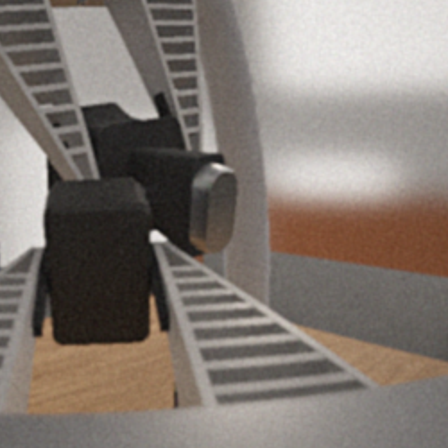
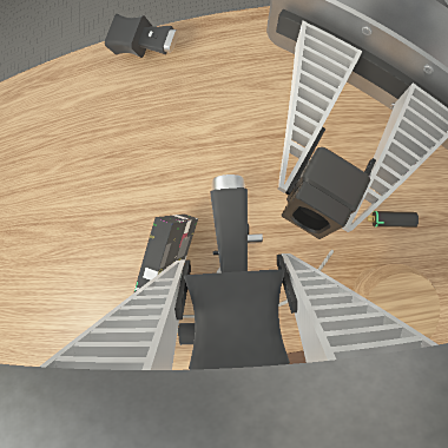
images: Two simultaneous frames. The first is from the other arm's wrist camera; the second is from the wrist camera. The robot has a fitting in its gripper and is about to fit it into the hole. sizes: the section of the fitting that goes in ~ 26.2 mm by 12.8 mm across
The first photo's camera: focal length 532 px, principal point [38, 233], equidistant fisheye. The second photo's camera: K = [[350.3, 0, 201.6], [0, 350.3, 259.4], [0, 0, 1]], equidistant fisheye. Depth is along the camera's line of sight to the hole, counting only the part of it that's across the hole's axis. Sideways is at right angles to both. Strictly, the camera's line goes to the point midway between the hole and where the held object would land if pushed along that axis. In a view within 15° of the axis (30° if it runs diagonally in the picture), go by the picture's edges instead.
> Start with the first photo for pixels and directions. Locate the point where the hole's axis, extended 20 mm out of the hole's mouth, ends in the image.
[96, 212]
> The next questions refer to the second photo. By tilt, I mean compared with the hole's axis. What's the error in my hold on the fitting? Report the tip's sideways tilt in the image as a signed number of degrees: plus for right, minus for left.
-34°
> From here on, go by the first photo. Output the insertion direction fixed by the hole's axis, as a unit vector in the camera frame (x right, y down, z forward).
[-0.08, 0.41, -0.91]
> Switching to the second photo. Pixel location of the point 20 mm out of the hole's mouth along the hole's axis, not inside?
[285, 262]
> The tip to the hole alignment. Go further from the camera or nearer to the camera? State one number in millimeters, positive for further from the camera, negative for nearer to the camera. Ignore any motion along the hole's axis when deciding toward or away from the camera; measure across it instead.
3.6
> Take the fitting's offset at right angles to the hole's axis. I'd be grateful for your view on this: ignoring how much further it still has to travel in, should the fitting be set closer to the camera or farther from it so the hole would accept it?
farther
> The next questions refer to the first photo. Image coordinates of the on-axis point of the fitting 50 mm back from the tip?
[116, 170]
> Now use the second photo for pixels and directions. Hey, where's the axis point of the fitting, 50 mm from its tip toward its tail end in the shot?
[236, 310]
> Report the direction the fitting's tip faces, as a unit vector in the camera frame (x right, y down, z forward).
[-0.05, -0.99, 0.10]
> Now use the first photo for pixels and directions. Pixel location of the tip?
[222, 213]
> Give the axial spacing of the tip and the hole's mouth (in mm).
5.2 mm
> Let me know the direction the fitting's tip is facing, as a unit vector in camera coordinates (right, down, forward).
[0.49, 0.33, -0.81]
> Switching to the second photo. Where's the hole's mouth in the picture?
[308, 221]
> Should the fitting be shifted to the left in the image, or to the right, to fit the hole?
It should be shifted to the right.
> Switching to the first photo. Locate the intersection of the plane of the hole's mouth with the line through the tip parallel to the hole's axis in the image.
[226, 220]
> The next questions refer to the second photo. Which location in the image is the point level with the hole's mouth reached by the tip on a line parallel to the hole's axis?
[234, 174]
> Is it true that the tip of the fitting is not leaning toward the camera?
Yes
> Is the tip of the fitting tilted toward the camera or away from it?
away
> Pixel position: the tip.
[228, 184]
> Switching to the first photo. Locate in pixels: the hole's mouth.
[97, 239]
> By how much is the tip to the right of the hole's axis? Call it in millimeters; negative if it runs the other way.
35.5
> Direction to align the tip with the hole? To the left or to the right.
left
